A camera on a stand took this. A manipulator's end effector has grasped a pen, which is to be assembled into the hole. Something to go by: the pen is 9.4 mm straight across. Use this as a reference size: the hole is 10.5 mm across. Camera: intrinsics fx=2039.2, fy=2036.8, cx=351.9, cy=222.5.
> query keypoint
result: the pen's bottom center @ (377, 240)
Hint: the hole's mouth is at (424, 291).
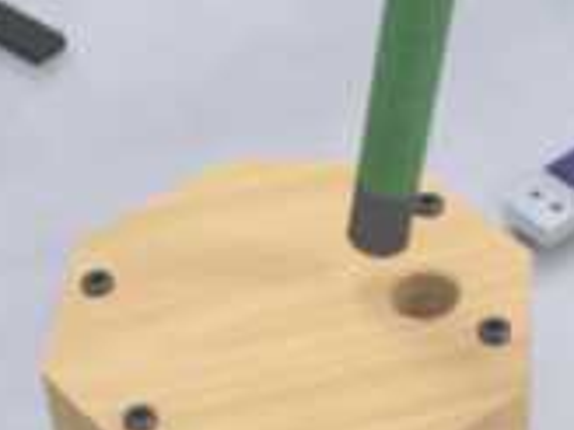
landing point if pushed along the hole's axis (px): (379, 281)
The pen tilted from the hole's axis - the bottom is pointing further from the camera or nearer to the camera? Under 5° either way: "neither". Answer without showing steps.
neither
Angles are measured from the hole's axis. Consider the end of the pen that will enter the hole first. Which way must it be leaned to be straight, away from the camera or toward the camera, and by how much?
Toward the camera, 2.7°
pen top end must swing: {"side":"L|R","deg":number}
{"side":"L","deg":9.5}
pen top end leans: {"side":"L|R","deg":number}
{"side":"R","deg":9.5}
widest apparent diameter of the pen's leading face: 50 px
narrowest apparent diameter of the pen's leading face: 34 px
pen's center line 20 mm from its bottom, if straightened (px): (371, 135)
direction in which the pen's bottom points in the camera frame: [-0.12, 0.72, 0.68]
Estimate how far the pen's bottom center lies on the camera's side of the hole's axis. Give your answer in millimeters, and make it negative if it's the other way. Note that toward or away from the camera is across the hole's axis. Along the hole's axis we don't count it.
-2.8
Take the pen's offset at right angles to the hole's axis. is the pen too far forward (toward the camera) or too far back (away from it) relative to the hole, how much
too far back, 2.8 mm
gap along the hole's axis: 8.1 mm
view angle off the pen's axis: 46.5°
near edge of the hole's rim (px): (425, 315)
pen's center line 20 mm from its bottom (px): (395, 139)
